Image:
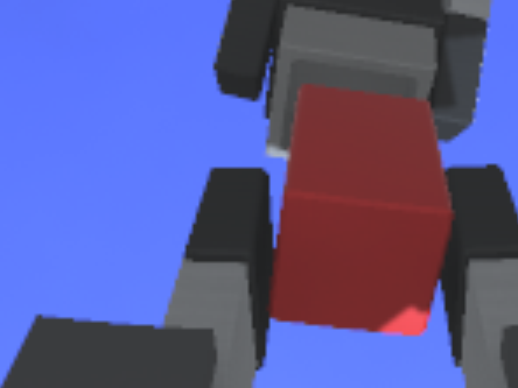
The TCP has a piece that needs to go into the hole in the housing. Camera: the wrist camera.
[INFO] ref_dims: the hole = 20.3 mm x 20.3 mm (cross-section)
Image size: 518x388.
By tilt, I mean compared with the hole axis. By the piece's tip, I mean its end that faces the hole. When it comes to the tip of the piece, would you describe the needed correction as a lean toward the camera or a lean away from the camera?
Toward

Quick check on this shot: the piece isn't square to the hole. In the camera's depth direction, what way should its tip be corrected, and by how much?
Toward the camera, 16°

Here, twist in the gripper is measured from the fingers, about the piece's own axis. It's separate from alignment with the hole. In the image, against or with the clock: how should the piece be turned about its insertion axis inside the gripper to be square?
against the clock

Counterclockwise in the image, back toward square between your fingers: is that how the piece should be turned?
Yes

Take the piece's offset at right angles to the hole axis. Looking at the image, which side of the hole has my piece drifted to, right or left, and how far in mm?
Right, 1.9 mm

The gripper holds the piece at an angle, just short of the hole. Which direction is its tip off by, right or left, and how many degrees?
Left, 2 degrees
